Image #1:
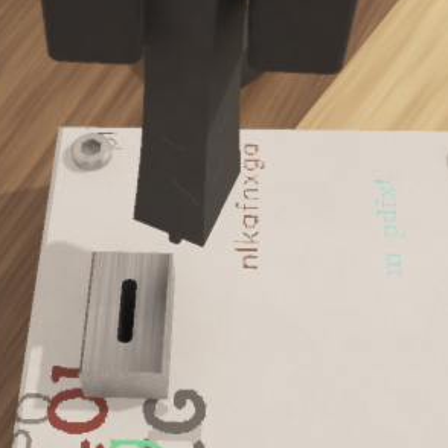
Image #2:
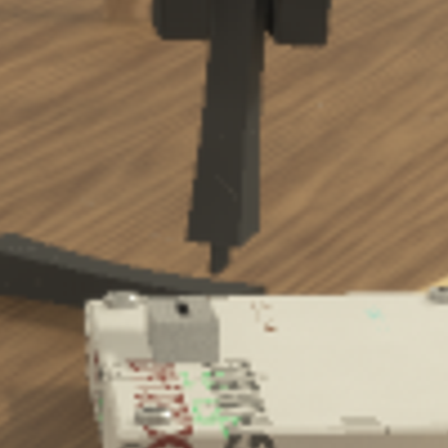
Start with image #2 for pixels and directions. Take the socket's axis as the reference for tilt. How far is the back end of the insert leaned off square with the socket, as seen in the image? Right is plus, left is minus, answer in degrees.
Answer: 4°

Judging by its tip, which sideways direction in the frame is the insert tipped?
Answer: Left

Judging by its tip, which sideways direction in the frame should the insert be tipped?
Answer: Right

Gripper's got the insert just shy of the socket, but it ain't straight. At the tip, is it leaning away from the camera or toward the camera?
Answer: Away

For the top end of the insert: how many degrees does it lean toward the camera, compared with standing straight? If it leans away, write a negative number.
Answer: +2°

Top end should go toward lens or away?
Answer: away

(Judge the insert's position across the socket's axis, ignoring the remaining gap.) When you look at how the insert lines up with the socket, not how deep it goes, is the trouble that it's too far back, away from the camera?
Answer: Yes

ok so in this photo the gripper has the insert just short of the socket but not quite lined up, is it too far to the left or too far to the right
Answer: too far to the right
